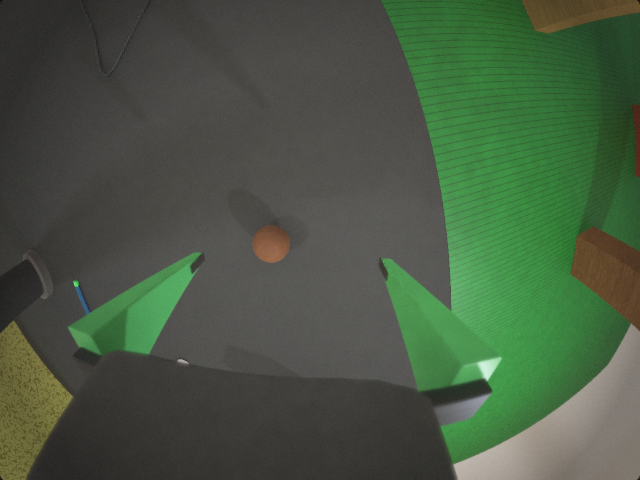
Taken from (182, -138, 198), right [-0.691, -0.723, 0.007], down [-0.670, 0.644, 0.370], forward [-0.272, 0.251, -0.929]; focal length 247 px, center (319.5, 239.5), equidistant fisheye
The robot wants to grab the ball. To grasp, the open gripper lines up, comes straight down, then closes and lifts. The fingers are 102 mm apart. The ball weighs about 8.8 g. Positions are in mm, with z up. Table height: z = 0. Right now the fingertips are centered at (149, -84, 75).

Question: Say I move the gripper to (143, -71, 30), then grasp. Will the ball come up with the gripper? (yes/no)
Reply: no
